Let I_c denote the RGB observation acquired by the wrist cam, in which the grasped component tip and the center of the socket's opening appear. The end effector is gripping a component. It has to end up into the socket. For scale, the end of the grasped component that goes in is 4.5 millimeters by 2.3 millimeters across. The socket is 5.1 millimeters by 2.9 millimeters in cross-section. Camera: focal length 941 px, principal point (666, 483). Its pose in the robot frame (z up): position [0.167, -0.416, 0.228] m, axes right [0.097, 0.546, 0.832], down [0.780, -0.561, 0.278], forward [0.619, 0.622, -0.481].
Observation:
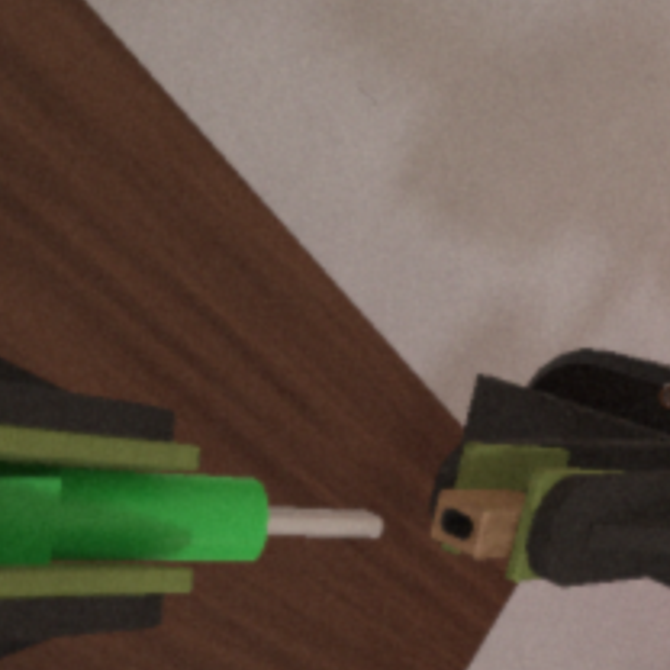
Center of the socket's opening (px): (456, 523)
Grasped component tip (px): (373, 524)
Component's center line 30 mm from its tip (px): (62, 513)
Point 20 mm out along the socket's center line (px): (315, 529)
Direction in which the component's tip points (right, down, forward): [0.70, 0.06, 0.72]

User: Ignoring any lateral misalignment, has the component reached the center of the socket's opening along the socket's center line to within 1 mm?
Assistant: No
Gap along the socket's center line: 9.7 mm
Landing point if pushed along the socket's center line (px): (436, 522)

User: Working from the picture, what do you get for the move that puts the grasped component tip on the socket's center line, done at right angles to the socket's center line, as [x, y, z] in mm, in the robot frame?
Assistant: [-0.7, 0.4, 3.2]

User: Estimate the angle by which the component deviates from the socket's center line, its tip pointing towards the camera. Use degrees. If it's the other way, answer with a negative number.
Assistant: 13

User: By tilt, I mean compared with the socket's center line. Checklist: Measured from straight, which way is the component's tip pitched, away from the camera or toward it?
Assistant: The tip is pitched 13° toward the camera.

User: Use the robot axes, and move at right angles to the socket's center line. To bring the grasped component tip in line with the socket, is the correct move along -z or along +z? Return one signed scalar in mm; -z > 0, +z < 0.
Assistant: -3.2

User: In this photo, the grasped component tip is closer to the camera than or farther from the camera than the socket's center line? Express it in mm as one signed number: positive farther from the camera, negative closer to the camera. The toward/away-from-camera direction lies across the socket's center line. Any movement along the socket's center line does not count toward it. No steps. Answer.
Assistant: 3.3

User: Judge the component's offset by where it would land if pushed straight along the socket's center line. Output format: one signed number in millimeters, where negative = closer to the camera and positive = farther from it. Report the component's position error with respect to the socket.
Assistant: 3.3

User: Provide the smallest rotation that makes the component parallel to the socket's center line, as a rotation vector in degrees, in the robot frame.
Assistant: [-11, 8, -1]

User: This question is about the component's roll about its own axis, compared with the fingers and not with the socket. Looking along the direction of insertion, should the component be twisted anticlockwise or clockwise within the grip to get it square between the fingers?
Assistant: anticlockwise

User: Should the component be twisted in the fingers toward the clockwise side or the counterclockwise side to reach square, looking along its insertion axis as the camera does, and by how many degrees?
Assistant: the counterclockwise side, 14 degrees

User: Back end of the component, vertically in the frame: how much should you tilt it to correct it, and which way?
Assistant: 4°, down
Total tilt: 14 deg
